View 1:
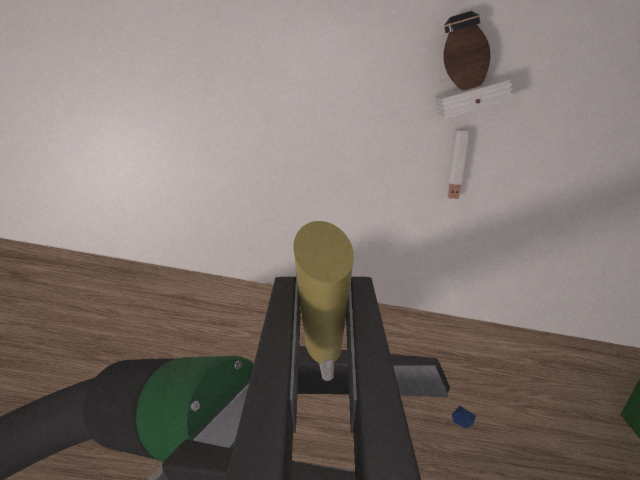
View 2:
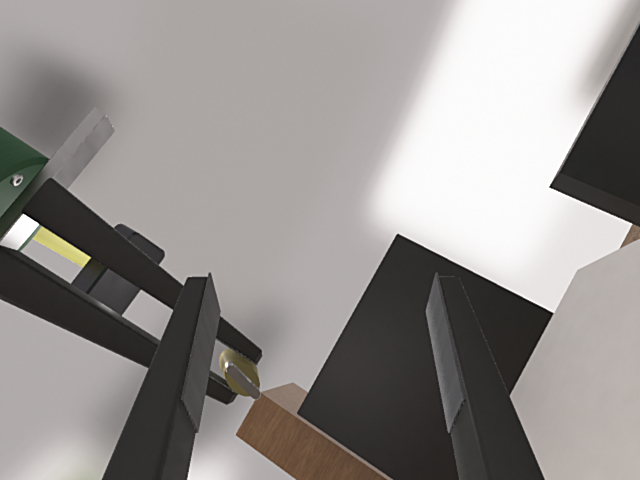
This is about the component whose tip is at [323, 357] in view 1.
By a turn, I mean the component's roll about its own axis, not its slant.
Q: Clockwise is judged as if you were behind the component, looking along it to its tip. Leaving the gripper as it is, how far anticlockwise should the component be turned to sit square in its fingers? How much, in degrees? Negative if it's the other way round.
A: -12
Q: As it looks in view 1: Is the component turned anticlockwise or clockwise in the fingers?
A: anticlockwise
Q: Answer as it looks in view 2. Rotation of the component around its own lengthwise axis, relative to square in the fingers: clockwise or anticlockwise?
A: clockwise
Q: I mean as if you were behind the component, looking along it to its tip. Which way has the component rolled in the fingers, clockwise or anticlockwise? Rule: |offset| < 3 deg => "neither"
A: anticlockwise
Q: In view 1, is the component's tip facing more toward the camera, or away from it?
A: away
